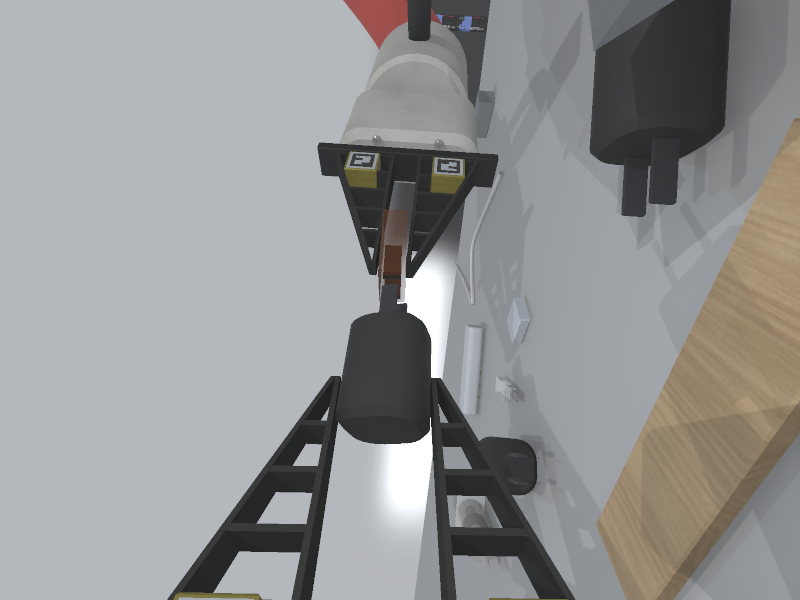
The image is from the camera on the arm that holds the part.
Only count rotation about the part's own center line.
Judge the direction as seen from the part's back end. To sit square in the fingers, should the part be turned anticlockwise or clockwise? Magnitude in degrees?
clockwise, 18 deg
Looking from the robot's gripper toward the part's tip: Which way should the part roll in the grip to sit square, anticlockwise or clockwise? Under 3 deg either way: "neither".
clockwise
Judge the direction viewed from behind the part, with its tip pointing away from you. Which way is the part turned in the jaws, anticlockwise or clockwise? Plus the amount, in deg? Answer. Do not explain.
anticlockwise, 18 deg
